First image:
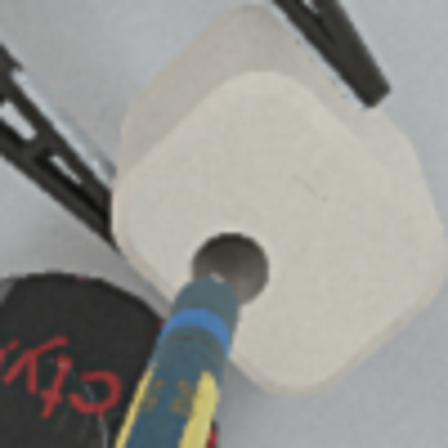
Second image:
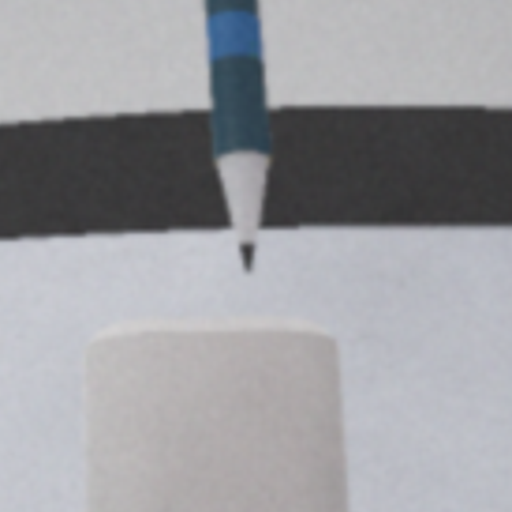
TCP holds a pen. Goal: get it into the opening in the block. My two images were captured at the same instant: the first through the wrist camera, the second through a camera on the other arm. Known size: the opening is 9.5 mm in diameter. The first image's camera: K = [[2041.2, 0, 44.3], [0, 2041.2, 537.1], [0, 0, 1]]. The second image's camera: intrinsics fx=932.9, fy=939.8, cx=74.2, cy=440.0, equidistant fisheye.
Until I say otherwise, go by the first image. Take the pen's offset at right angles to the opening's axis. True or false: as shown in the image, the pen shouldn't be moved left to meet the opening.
True
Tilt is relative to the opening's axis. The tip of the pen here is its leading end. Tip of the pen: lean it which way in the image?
Left
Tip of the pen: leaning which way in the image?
Right
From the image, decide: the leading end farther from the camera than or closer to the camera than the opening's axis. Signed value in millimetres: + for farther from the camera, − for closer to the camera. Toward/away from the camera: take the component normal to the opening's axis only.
-2
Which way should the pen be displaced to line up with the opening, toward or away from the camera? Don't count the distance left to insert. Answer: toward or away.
away
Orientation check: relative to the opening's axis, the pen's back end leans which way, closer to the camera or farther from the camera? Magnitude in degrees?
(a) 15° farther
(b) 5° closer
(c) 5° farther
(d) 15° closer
b
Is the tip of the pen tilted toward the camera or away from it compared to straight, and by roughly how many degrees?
Away from the camera, 5°
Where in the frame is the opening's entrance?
(229, 270)
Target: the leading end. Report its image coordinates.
(217, 277)
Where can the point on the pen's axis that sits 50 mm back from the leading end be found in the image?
(173, 409)
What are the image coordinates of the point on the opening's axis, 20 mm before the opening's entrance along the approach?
(232, 329)
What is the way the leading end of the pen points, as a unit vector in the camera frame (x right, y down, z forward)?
[0.16, -0.36, 0.92]
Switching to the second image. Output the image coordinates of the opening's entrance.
(252, 350)
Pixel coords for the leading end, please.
(248, 273)
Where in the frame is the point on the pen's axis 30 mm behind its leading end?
(235, 50)
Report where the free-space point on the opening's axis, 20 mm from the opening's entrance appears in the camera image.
(242, 200)
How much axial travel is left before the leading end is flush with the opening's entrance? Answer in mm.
9 mm
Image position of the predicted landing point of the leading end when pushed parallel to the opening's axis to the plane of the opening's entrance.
(253, 345)
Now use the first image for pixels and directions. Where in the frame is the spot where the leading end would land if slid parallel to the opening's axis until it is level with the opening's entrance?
(216, 252)
